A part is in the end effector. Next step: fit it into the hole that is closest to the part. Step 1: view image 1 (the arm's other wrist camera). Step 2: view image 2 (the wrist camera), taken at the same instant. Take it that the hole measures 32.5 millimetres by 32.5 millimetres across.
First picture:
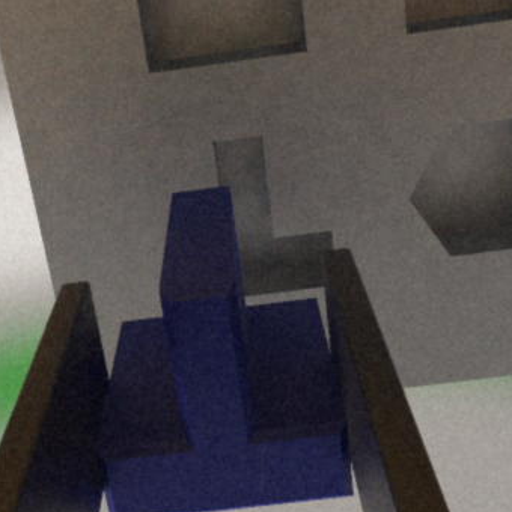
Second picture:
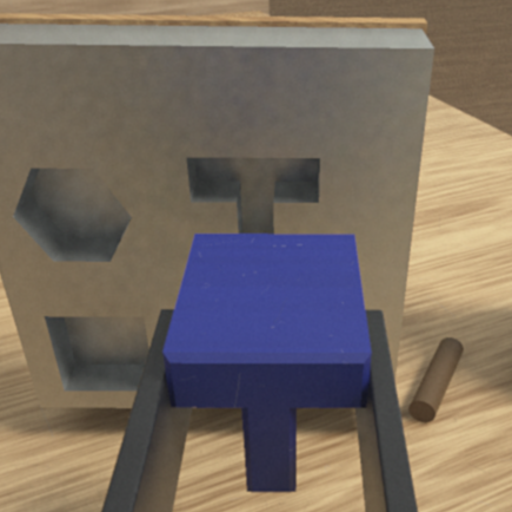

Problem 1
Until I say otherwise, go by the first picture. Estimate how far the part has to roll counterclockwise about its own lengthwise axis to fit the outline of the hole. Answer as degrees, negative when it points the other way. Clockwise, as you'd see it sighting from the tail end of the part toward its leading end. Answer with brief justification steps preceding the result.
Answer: Across its leading end, its midline runs from [124, 292] to [306, 270]
Matched to the hole, that would run from [124, 292] to [306, 270]
So it's rolled about 0°
=> 0
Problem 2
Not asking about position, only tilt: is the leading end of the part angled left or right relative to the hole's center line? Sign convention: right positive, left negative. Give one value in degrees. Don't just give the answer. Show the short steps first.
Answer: Leading end at [214, 281]
30 mm back along its center line: [215, 367]
If it were straight, that would be at [214, 366]
The difference has a component of 0.2 px right
At about 7.45 px/mm, that's 0.2 / 7.45 = 0.0 mm
Its tail end leans asin(0.0 / 30) = 0° that way
=> 0
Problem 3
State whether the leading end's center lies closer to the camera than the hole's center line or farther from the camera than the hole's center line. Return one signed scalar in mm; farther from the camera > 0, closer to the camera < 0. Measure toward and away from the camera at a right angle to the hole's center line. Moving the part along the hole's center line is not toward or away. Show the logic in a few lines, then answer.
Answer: The first picture: leading end at [214, 281], hole at [247, 220]
The second picture: leading end at [276, 297], hole at [255, 218]
Let g be the gap along the axis, d the offset away from the first picture's camera, and s the offset to the right in the first picture
s ≈ -6.4 mm
In the first picture it looks 9.4 mm out along the axis: 0.32 g + 0.95 d + 0.05 s = 9.4
In the second picture it looks 16.3 mm out along the axis: 0.46 g - 0.89 d + 0.05 s = 16.3
Solving: g = 33.9 mm, d = -1.2 mm
=> -1.2
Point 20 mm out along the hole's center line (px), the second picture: [251, 257]
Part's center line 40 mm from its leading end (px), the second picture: [269, 428]
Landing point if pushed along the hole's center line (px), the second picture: [280, 224]
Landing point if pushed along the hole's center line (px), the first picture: [214, 215]
